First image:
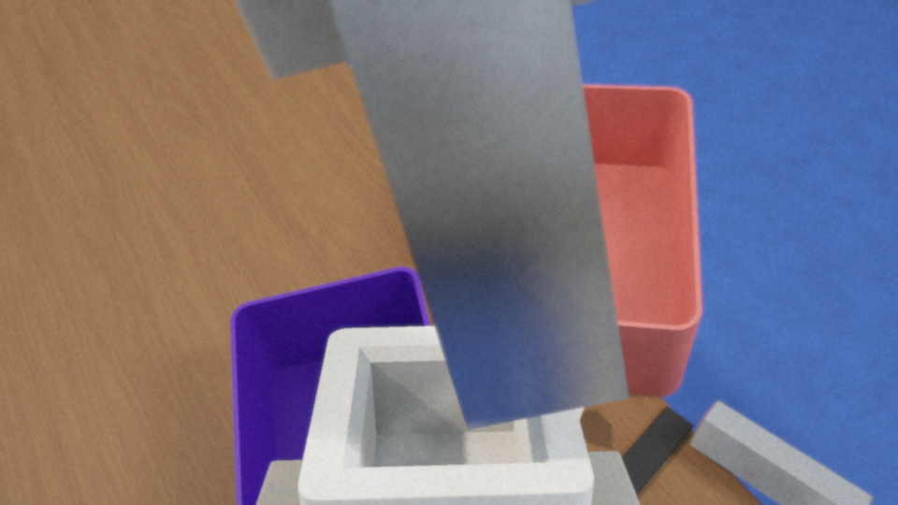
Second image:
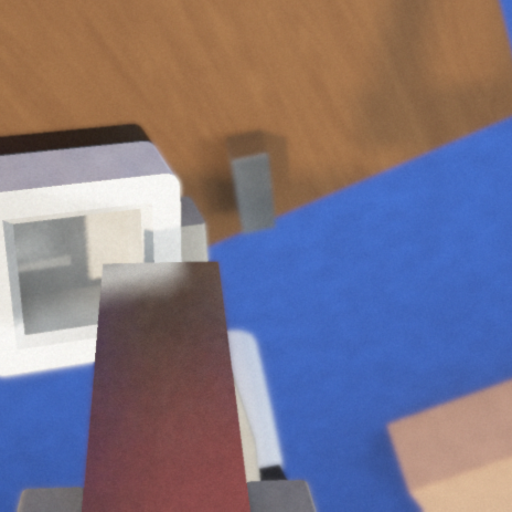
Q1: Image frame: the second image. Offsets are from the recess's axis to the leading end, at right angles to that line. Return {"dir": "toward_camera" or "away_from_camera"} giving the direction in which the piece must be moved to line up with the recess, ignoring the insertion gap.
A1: {"dir": "toward_camera"}

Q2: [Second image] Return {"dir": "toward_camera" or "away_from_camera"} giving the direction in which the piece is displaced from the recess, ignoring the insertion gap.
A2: {"dir": "away_from_camera"}

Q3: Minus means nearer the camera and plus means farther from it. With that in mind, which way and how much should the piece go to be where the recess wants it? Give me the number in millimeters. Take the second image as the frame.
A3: -7.9 mm

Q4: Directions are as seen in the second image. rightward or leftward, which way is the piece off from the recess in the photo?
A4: rightward

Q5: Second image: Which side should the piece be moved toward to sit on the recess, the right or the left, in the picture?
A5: left

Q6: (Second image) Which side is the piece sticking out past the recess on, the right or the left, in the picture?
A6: right

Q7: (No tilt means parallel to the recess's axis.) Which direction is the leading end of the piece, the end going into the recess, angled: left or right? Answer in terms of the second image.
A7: right

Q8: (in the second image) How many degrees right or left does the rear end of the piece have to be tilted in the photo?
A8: 13.6° right.

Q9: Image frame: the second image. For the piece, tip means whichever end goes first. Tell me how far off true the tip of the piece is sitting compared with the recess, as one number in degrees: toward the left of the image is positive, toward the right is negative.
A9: -13.6°
